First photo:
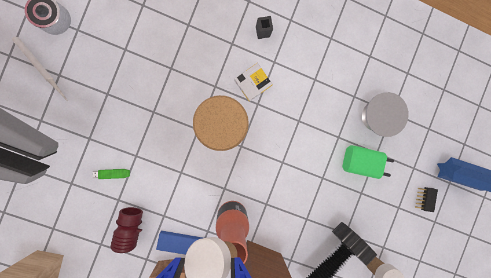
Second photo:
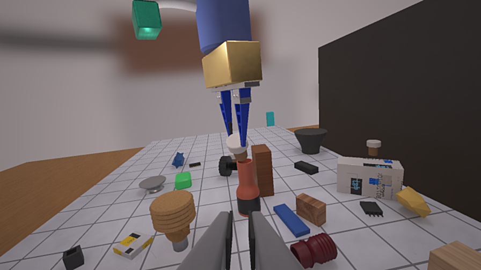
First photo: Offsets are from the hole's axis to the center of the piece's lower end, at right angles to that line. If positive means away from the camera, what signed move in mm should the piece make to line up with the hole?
+7.5 mm
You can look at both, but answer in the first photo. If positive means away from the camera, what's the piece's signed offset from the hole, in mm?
-7.5 mm
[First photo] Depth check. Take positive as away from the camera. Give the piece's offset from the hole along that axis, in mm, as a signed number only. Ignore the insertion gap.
-7.5
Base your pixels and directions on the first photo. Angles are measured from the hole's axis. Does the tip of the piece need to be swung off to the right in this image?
No.
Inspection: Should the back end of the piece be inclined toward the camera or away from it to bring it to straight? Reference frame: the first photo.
The back end should be inclined 23° away from the camera.
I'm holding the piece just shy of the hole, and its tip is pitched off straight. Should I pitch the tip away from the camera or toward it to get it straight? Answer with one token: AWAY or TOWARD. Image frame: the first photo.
TOWARD
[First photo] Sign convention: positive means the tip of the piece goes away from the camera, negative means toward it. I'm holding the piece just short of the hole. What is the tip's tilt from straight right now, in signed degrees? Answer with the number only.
23
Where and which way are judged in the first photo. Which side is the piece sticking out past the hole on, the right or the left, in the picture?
left
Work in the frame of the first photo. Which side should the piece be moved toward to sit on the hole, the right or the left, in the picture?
right
